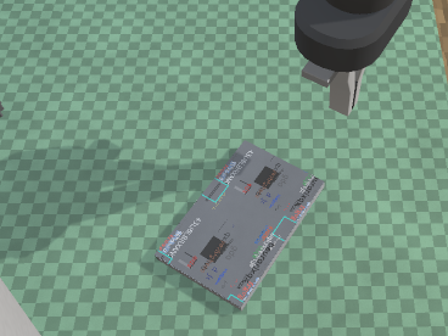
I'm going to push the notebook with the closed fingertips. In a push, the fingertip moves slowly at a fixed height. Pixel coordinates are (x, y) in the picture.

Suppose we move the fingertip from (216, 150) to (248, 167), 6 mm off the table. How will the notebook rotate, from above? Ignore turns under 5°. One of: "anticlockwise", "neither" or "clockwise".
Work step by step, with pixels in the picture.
In the picture, it goes mostly right.
The center of mass is at (243, 219).
The push's line passes above the center of mass.
Pushing right, above the center of mass, turns it clockwise.
Answer: clockwise
